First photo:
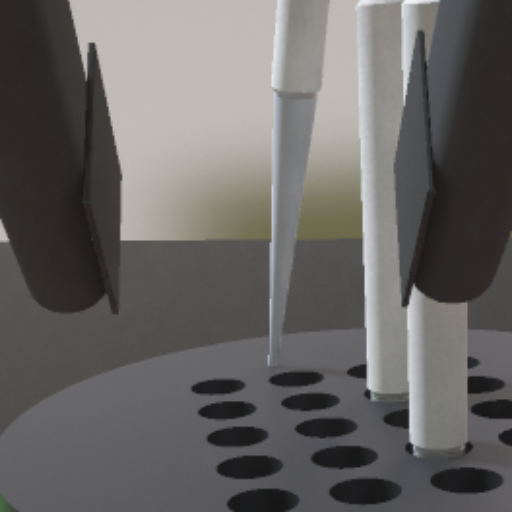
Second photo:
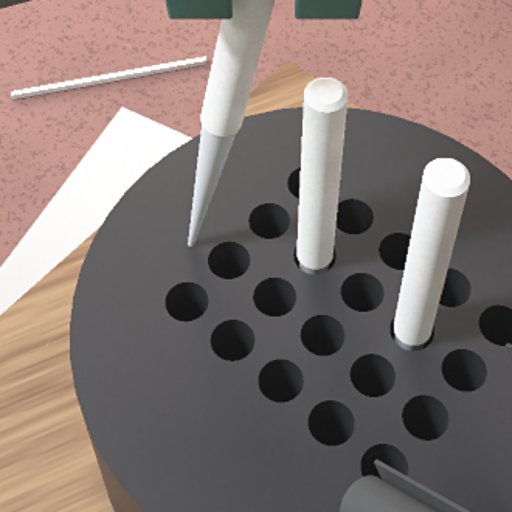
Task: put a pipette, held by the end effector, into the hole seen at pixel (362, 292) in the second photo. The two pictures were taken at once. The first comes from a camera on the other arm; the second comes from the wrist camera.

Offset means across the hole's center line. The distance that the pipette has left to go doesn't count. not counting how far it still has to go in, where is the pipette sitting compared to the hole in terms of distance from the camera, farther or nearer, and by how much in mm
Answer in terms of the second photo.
farther, 10.2 mm
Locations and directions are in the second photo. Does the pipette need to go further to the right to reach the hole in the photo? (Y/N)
Y
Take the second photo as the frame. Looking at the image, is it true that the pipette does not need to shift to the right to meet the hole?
No
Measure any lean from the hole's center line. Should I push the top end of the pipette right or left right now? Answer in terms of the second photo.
Left
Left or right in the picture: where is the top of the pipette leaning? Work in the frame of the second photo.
Right
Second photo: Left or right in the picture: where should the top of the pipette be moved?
Left
